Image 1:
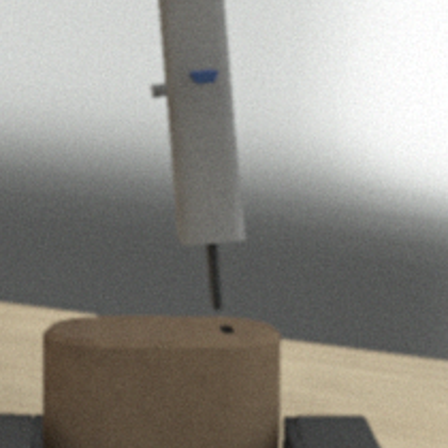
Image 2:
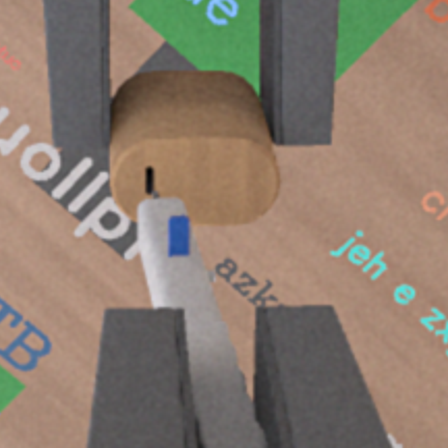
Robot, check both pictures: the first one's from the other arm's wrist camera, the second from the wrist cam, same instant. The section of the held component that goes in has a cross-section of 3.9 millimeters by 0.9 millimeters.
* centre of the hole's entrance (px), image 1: (226, 329)
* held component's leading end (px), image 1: (216, 306)
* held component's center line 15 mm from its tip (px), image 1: (204, 158)
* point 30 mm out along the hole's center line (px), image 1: (228, 25)
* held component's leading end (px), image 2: (155, 203)
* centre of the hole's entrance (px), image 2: (149, 180)
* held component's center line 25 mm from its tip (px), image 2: (179, 289)
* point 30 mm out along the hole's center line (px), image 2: (155, 282)
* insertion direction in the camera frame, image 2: [-0.03, -0.29, 0.96]
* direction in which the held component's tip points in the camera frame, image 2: [-0.12, -0.29, 0.95]
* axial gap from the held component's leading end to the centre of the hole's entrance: 1.8 mm
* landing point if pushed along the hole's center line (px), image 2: (154, 197)
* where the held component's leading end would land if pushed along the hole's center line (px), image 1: (216, 324)
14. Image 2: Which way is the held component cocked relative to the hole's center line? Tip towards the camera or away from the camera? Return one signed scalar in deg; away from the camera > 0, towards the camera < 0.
0
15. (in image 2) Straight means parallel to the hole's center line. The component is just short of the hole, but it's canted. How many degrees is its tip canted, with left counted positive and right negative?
+5°
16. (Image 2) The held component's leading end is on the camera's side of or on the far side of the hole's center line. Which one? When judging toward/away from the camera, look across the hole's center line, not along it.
far side
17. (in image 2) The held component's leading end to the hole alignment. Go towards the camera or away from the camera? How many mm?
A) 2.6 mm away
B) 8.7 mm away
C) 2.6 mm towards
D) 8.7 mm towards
C
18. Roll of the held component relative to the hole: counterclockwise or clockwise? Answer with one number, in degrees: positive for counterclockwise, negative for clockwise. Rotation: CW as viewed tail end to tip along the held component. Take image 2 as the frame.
0
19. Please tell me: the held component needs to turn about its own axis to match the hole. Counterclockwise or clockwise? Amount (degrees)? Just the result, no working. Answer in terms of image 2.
0°
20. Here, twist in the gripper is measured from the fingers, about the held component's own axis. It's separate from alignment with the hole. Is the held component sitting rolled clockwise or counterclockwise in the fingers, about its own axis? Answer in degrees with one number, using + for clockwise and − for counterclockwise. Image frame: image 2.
0
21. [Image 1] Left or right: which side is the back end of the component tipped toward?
Left
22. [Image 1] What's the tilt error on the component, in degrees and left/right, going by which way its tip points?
5° right
